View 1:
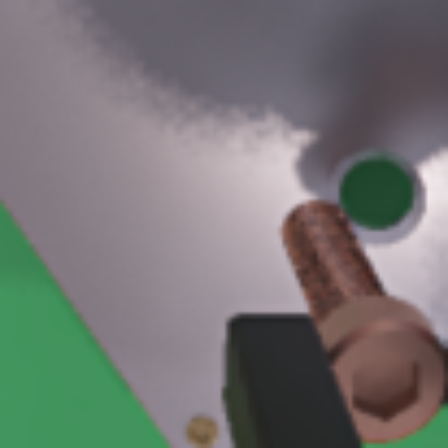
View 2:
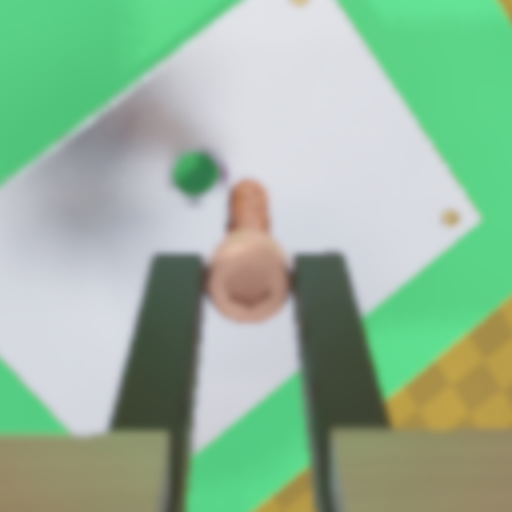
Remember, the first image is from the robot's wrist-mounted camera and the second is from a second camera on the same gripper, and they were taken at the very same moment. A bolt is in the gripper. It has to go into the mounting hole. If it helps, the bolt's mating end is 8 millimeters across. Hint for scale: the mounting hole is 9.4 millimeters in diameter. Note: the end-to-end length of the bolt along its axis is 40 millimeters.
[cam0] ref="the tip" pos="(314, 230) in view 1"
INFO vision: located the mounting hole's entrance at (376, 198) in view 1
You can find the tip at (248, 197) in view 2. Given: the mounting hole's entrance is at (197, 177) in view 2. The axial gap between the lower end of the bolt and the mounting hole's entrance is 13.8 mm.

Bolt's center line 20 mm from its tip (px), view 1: (346, 299)
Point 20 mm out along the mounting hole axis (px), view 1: (366, 258)
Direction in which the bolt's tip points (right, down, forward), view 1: [0.00, -0.27, 0.96]
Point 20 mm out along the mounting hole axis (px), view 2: (221, 209)
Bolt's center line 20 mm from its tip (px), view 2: (248, 236)
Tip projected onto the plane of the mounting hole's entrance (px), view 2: (229, 176)
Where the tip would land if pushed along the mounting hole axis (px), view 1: (324, 191)
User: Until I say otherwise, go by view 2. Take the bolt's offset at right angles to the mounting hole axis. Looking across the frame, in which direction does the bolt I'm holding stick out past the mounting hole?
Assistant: To the right.
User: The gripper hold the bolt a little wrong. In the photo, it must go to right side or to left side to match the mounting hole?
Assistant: Left side
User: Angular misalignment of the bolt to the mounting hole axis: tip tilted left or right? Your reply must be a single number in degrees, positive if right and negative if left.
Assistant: 14.7
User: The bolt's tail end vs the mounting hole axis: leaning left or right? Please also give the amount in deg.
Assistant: Left, 14.7°
